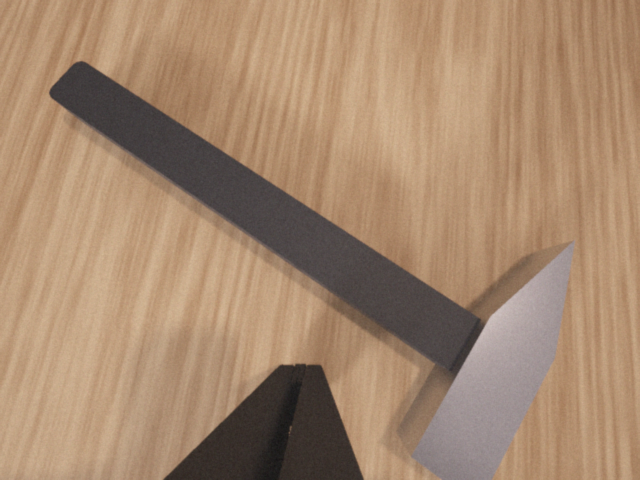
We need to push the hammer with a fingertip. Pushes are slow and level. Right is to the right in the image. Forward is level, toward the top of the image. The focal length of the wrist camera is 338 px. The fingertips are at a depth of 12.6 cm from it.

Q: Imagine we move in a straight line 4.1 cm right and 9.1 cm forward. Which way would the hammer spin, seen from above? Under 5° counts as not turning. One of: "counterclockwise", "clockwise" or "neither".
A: clockwise

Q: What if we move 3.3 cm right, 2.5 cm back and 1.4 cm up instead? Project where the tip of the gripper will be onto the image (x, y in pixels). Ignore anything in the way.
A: (401, 476)
